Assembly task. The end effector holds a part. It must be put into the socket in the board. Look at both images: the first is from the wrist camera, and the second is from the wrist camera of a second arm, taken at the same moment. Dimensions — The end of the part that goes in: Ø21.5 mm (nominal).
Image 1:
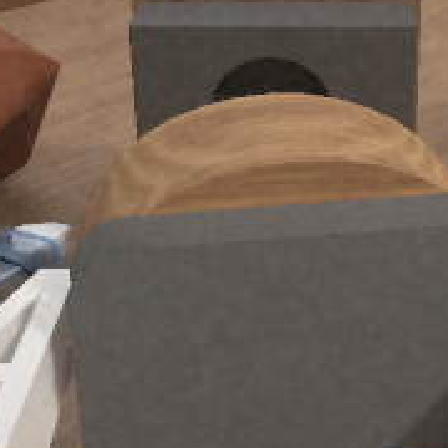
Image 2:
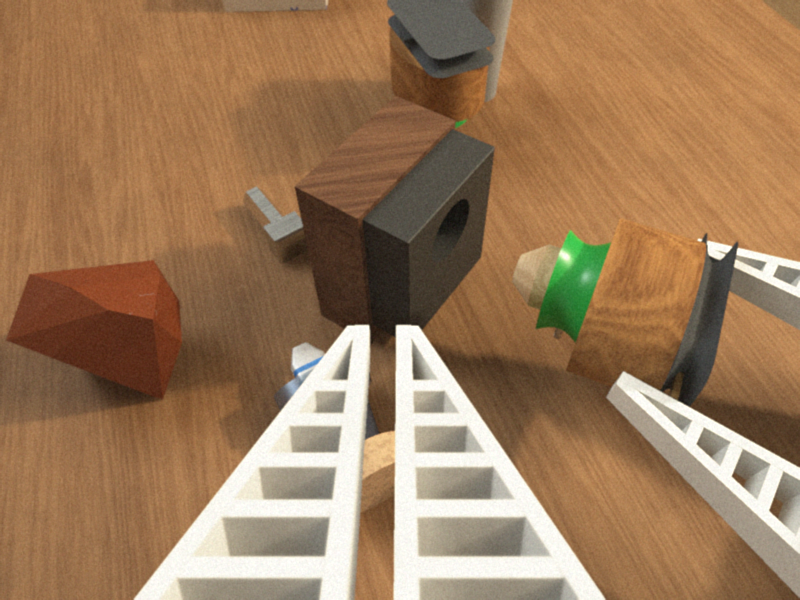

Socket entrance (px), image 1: (271, 118)
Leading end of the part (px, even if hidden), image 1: (252, 172)
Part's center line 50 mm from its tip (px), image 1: (298, 312)
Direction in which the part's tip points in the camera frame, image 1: [-0.18, -0.41, 0.90]
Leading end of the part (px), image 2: (517, 268)
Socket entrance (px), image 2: (451, 230)
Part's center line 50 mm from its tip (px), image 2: (669, 317)
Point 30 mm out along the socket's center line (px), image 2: (526, 267)
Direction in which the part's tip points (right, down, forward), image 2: [-0.91, -0.32, 0.27]
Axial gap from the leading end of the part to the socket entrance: 27.5 mm
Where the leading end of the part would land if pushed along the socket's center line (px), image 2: (448, 234)
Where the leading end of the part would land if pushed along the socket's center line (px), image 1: (261, 118)
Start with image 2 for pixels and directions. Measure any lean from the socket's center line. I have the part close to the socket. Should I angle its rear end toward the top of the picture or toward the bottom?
Bottom
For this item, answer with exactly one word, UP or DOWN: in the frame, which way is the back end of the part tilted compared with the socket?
UP
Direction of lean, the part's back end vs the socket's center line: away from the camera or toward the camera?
Away
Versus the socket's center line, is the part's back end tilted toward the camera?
No
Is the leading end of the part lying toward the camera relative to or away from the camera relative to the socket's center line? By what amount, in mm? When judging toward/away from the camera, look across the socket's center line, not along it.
Toward, 1.3 mm
